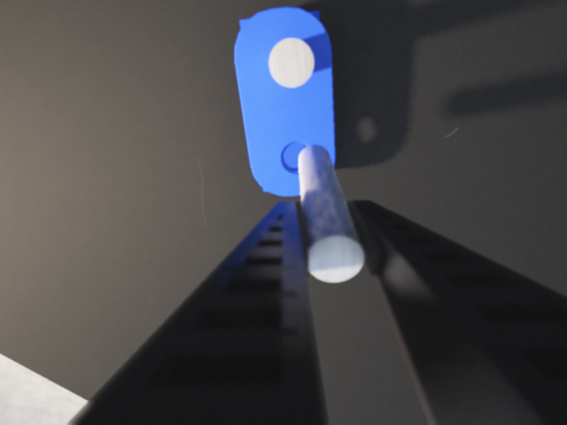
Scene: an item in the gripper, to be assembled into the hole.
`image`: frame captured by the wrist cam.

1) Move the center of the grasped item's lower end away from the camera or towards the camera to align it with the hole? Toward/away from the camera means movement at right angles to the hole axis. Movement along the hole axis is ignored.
away
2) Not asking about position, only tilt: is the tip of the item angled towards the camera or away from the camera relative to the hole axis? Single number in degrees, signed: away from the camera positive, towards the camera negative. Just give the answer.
-3
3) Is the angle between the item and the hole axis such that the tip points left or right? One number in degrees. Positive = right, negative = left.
1
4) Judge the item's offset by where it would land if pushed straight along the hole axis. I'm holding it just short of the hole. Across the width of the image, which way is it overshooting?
To the right.
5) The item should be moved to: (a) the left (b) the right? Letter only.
a
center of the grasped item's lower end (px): (314, 160)
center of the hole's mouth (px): (297, 158)
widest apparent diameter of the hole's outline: 29 px
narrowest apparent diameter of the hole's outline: 28 px
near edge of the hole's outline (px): (294, 144)
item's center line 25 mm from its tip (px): (320, 188)
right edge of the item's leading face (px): (330, 156)
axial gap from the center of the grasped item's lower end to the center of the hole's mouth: 1.73 cm
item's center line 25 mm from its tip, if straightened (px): (321, 183)
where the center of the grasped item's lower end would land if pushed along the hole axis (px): (310, 148)
